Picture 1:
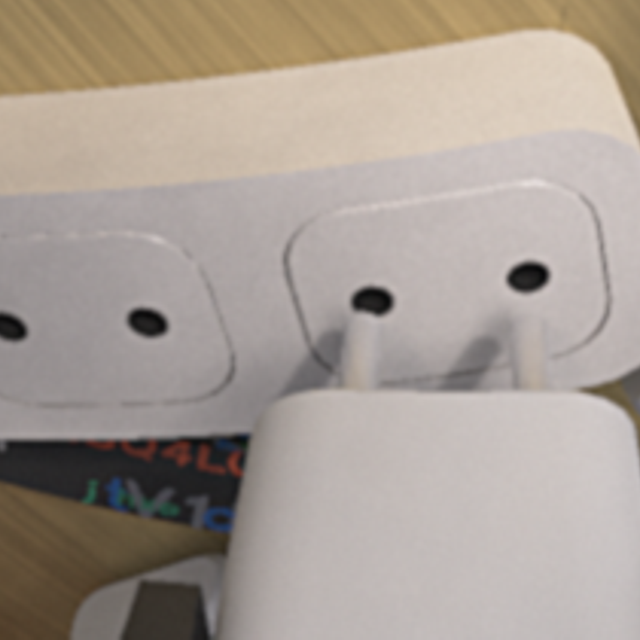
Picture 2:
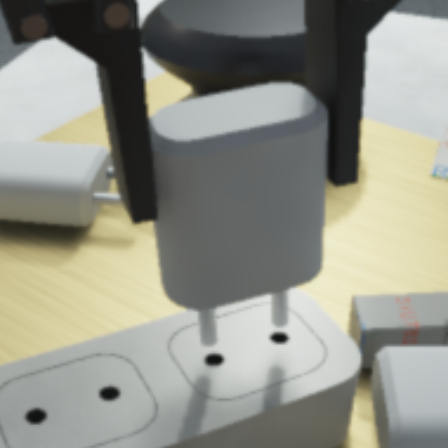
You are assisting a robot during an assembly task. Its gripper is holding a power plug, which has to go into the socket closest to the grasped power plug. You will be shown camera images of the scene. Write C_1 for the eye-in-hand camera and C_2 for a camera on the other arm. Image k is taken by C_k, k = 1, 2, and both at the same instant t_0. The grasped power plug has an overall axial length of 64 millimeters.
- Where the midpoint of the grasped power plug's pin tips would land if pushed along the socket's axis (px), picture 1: [443, 293]

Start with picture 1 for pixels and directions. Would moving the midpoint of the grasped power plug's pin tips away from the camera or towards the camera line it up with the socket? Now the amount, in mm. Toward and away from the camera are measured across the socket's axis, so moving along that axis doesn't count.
0 mm

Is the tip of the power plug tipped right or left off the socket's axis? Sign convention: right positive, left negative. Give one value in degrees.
4

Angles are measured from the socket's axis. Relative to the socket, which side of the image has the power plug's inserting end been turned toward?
Right
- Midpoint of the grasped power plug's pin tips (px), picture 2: [245, 332]
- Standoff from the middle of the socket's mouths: 6 mm
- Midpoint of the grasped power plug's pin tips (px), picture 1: [446, 323]
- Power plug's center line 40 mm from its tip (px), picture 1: [441, 597]

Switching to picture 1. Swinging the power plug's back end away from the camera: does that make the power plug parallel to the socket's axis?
No

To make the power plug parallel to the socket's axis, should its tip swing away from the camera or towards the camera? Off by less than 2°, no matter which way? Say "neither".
Away
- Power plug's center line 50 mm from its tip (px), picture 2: [237, 167]
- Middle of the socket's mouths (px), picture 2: [247, 348]
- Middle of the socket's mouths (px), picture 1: [450, 290]
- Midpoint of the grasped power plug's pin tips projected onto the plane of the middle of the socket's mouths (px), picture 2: [244, 350]

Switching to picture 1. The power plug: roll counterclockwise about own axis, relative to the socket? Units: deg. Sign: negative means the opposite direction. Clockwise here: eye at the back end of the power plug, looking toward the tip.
-9
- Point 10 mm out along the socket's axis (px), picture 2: [248, 319]

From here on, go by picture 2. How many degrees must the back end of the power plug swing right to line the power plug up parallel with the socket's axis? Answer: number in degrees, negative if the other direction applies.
3

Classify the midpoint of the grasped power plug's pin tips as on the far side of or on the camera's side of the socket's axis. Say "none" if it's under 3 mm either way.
none

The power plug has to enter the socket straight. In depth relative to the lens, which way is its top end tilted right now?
Toward the lens

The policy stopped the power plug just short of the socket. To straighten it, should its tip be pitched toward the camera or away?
Its tip should be pitched toward the camera.
